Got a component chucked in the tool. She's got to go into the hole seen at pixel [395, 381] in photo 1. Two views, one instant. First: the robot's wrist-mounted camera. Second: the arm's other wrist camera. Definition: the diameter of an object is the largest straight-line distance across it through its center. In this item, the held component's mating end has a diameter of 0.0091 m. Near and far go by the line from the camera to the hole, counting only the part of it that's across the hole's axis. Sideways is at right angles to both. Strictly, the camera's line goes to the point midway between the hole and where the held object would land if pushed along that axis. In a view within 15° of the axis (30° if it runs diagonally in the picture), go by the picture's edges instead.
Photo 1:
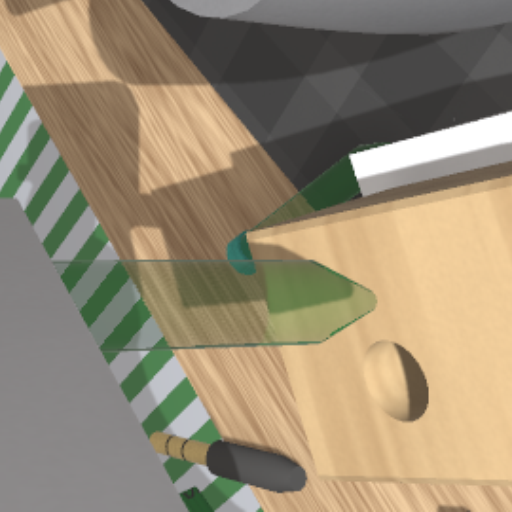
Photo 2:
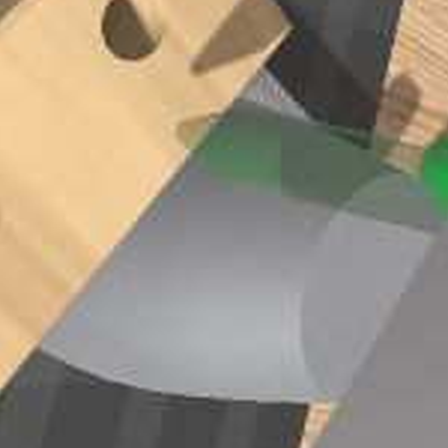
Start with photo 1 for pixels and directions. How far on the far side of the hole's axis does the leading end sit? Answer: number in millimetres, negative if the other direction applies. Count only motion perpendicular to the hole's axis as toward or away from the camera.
-9
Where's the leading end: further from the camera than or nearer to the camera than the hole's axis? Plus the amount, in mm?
Nearer, 9 mm
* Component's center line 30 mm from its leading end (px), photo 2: (399, 182)
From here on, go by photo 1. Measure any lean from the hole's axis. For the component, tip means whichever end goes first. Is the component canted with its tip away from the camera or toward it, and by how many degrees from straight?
Tip toward the camera, 3.3°
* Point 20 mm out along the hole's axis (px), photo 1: (275, 433)
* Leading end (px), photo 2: (181, 130)
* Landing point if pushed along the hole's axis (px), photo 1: (411, 284)
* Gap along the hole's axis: 7 mm
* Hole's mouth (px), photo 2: (135, 23)
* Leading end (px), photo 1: (370, 300)
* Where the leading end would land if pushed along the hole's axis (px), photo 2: (143, 123)
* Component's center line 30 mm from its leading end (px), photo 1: (138, 305)
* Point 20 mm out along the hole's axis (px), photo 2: (246, 36)
